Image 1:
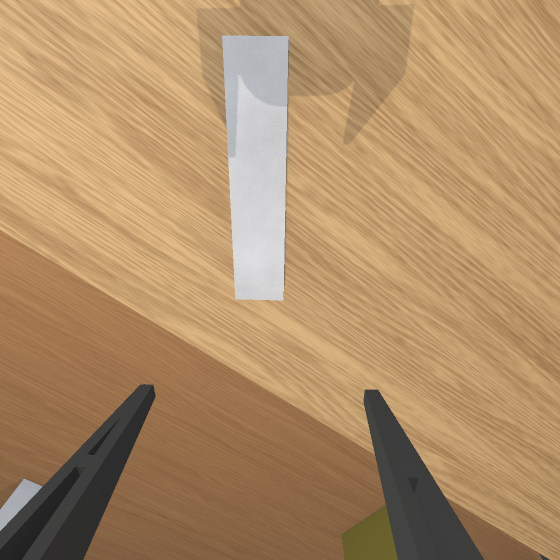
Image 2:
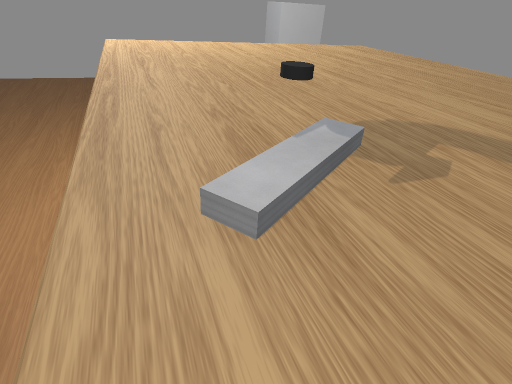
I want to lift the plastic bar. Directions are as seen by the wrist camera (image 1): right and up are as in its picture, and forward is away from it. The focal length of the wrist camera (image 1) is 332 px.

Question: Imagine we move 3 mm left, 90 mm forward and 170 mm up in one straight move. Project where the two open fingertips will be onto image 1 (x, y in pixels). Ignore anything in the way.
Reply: (208, 47) and (320, 46)

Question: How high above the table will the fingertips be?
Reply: 16 mm

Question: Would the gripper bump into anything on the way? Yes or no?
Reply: No
